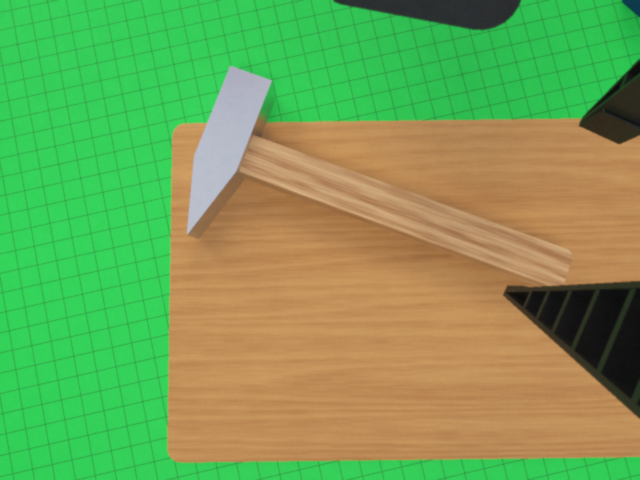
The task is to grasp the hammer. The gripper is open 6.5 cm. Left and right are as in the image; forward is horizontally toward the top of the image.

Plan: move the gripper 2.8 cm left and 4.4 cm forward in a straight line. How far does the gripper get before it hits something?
All the way
